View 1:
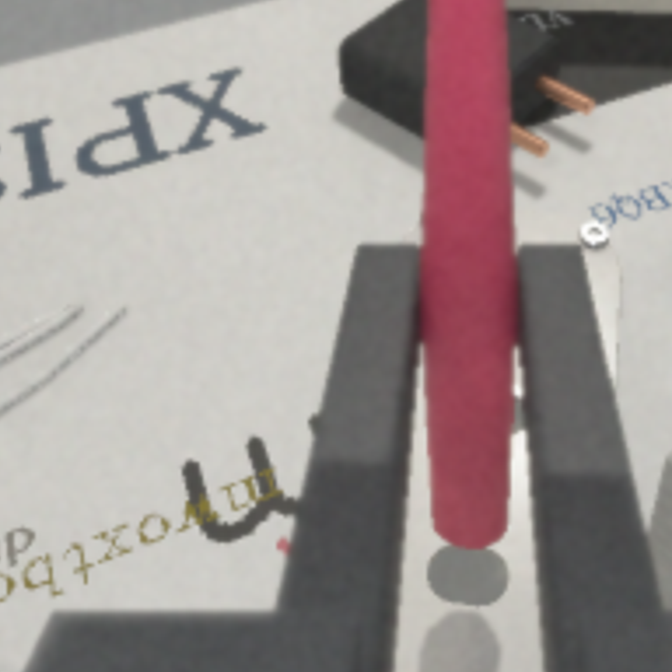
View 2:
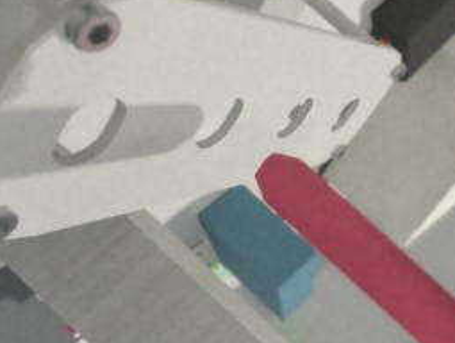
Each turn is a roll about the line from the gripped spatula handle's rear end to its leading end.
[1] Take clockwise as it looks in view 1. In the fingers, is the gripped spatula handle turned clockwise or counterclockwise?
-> clockwise
